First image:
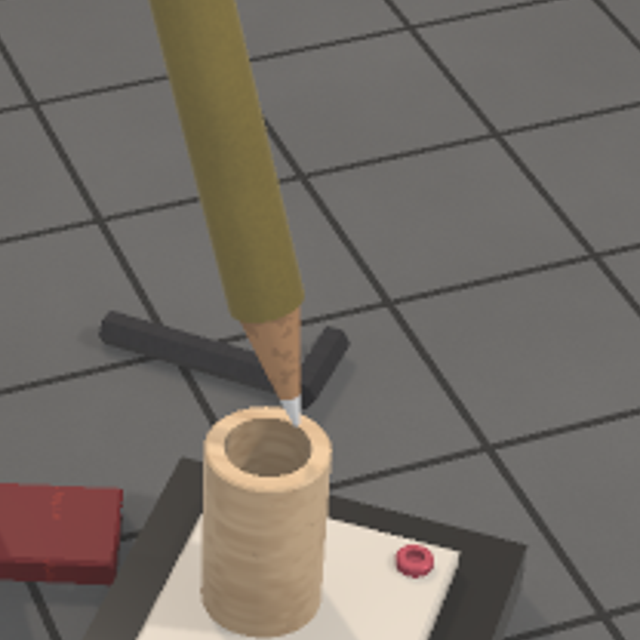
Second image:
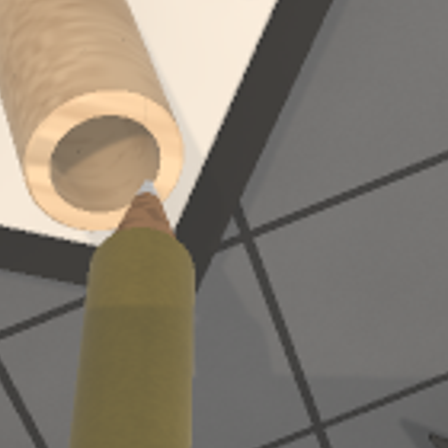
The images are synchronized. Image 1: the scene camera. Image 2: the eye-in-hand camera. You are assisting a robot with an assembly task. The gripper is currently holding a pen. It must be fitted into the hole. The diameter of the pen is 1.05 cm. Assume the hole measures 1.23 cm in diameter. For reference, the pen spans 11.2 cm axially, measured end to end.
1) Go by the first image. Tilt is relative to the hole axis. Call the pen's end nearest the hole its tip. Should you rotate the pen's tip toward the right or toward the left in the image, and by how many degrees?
Toward the left, 14°
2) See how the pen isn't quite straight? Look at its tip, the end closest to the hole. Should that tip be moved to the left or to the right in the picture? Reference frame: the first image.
Left
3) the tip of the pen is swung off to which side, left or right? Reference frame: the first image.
right
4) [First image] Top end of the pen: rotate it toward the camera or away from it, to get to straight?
Toward
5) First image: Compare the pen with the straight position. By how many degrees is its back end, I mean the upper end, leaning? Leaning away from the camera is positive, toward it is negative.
+7°
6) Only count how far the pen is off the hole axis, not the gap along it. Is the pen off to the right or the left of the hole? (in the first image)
It's off to the right.
